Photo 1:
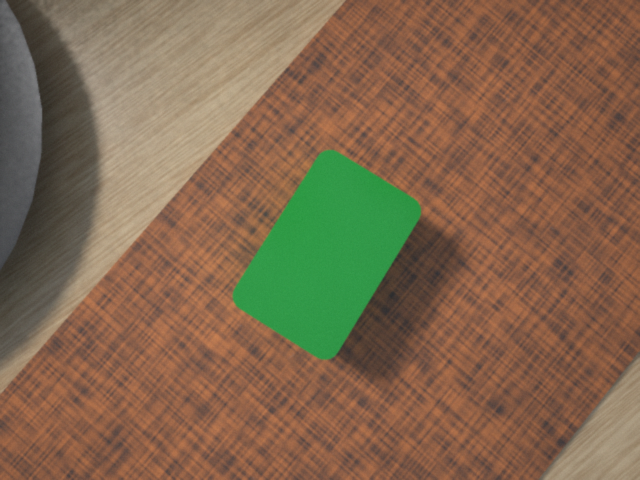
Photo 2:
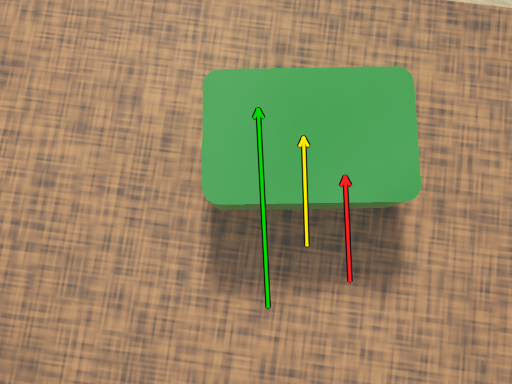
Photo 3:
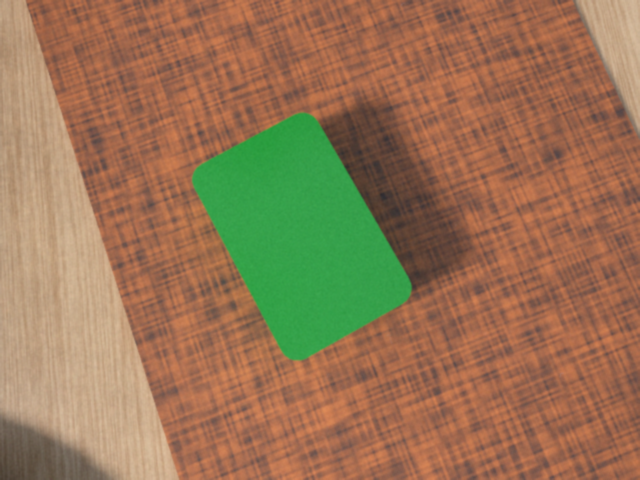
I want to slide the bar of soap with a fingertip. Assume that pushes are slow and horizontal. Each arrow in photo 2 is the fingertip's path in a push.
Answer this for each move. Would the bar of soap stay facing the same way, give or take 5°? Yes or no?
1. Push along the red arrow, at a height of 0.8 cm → No
